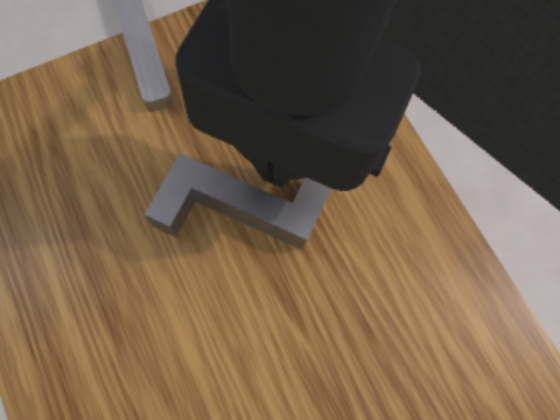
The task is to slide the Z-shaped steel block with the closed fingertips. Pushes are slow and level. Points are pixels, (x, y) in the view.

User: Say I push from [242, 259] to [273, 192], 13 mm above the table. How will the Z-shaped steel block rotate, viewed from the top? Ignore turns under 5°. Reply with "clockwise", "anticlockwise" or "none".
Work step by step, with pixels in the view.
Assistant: In the view, it goes mostly up.
The center of mass is at [241, 202].
The push's line passes right of the center of mass.
Pushing up, right of the center of mass, turns it counterclockwise.
Answer: anticlockwise
